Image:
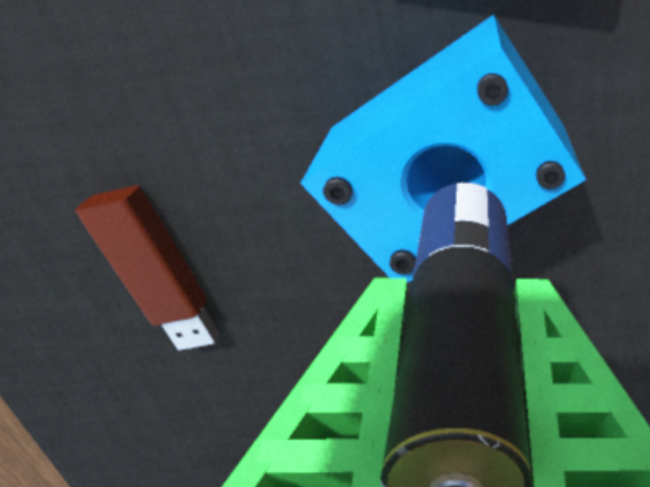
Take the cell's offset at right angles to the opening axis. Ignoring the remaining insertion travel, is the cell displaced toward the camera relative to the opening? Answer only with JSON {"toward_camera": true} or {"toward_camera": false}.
{"toward_camera": true}
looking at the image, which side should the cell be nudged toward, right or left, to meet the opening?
left
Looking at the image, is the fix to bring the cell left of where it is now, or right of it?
The fix is to bring it left.
